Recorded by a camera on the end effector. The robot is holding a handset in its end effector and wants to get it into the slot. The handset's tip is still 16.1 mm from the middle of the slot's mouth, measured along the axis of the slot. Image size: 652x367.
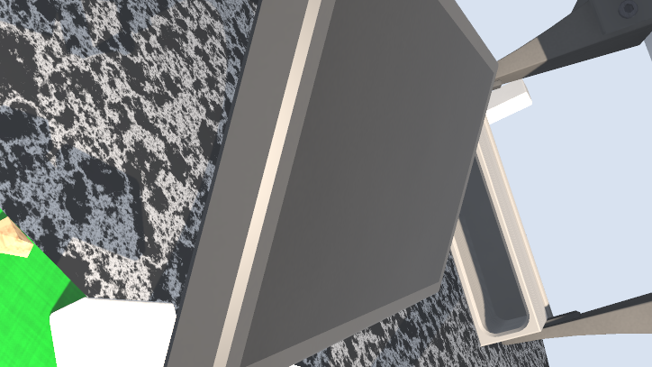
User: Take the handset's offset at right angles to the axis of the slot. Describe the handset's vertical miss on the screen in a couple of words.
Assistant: Too far up
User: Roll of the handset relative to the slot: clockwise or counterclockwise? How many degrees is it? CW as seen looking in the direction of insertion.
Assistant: clockwise, 32.7 deg
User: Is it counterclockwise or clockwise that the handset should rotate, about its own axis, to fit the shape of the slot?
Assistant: counterclockwise
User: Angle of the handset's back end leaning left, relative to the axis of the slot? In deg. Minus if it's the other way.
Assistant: 0.0
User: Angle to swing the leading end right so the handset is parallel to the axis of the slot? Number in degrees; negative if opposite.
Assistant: 0.0
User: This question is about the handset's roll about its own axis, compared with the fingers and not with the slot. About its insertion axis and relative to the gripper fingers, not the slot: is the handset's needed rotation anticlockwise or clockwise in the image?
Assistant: anticlockwise
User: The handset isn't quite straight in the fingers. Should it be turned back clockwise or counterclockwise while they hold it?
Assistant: It should be turned back counterclockwise, 12.4 degrees.
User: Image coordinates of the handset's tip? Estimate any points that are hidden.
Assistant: x=455, y=174
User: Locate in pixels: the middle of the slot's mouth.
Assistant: x=469, y=212
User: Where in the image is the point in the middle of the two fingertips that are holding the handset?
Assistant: x=289, y=194
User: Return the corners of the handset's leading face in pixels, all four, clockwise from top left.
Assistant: x=475, y=61, x=495, y=65, x=436, y=288, x=416, y=282
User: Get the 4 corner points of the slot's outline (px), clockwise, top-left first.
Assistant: x=412, y=107, x=453, y=92, x=530, y=325, x=485, y=336
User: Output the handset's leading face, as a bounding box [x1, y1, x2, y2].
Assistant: [416, 61, 495, 288]
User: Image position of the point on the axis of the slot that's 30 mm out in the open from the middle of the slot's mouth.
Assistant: x=449, y=212
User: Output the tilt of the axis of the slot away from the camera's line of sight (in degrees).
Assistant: 9.3 deg
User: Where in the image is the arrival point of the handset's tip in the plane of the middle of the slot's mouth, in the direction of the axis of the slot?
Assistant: x=465, y=177
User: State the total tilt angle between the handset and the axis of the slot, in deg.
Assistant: 0.0 deg
